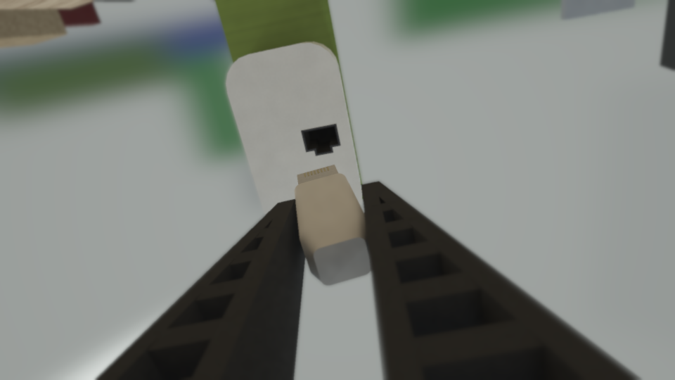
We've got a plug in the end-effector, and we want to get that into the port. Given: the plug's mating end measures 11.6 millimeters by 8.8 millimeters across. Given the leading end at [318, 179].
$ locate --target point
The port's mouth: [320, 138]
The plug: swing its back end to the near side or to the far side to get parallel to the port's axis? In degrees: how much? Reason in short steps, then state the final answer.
Leading end at [318, 179]
30 mm back along its center line: [331, 223]
If it were straight, that would be at [311, 226]
The difference has a component of 5.5 px to the near side
At about 3.89 px/mm, that's 5.5 / 3.89 = 1.4 mm
Its back end leans asin(1.4 / 30) = 3° that way, so its leading end points to the far side
So: Far side, 3°

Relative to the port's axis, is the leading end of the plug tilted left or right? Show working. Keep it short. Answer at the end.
Leading end at [318, 179]
30 mm back along its center line: [331, 223]
If it were straight, that would be at [311, 226]
The difference has a component of 19.3 px right
At about 4.38 px/mm, that's 19.3 / 4.38 = 4.4 mm
Its back end leans asin(4.4 / 30) = 8° that way, so its leading end points left
So: Left

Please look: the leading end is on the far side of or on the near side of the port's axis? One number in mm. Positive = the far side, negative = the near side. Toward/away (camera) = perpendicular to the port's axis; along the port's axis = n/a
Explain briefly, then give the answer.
Leading end at [318, 179], port at [320, 138]
Gap along the axis ≈ 33.7 mm
Pushed straight in, it lands at [322, 147]
Its miss has a component of 9.2 px to the far side
Scale that way ≈ 2.53 px/mm
Offset = 9.2 / 2.53 = 3.6 mm
So: +3.6
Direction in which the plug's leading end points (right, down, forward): [-0.15, -0.36, 0.92]
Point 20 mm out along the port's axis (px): [318, 153]
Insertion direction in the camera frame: [0.00, -0.39, 0.92]
